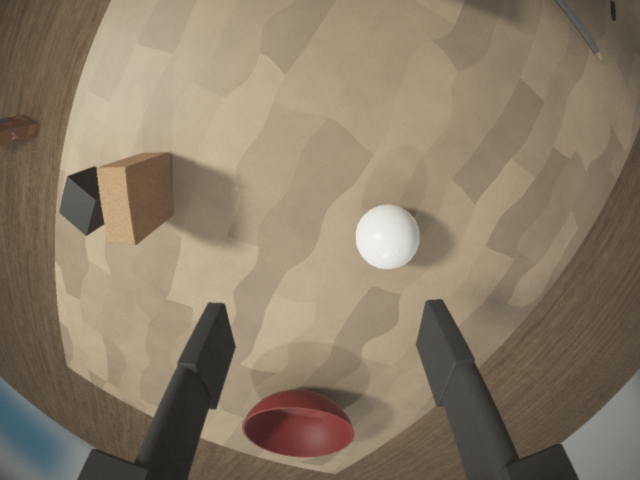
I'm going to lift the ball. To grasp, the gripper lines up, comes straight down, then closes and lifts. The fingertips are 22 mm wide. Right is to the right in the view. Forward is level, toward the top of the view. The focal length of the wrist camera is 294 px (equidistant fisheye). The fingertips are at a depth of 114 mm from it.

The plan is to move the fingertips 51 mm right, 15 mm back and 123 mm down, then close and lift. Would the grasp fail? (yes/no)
no

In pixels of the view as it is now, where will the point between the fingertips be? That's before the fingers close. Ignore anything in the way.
(387, 238)

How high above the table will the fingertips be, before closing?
31 mm
